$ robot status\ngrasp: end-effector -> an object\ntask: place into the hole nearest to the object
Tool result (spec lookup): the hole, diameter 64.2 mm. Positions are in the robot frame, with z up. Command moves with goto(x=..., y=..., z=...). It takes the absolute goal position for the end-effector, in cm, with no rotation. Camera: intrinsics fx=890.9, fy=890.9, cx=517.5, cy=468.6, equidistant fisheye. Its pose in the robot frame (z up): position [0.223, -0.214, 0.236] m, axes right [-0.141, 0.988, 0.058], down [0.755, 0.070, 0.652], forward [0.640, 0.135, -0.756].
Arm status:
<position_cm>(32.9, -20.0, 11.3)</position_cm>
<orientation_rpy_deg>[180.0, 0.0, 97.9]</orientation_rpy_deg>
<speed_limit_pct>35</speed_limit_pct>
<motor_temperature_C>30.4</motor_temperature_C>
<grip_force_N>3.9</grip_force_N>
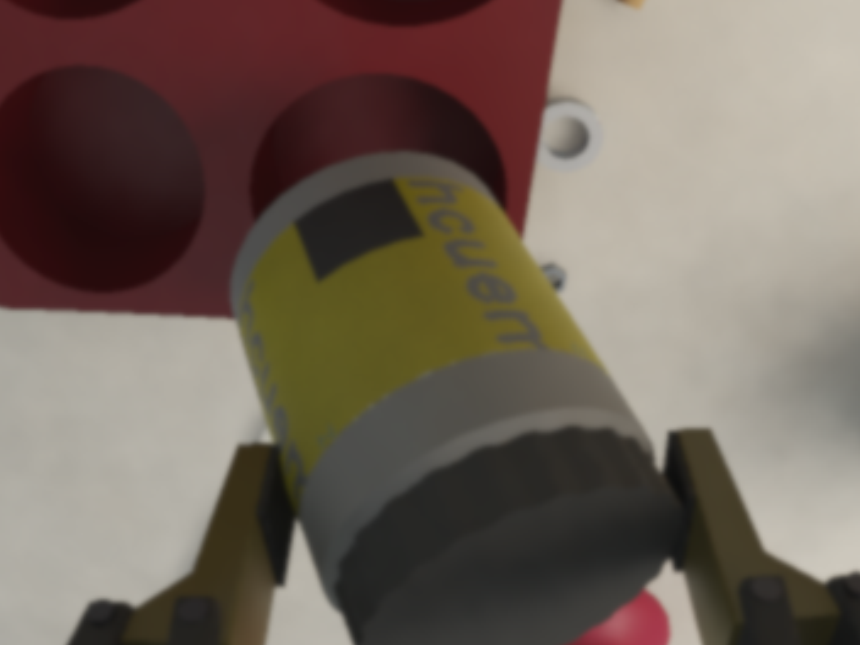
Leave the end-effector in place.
goto(x=32.9, y=-20.0, z=11.3)
